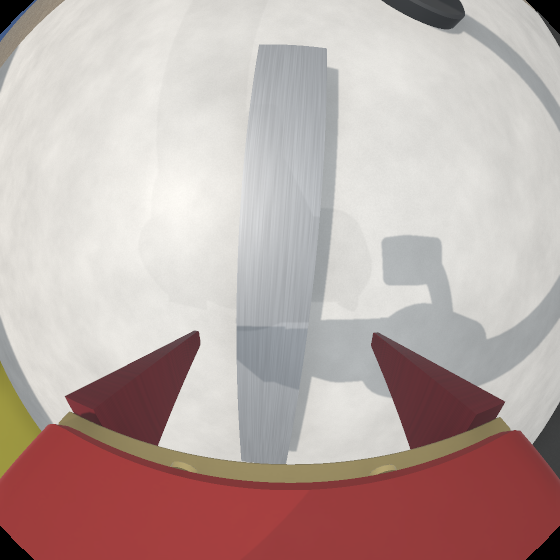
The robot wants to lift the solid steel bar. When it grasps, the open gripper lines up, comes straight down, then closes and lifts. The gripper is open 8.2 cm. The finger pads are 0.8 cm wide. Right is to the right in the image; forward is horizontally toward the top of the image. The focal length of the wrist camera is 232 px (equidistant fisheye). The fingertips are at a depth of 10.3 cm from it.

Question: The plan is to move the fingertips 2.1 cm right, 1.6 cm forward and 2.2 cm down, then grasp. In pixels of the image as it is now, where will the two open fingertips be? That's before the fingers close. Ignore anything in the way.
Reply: (247, 291) and (395, 292)

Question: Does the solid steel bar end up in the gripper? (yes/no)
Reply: no
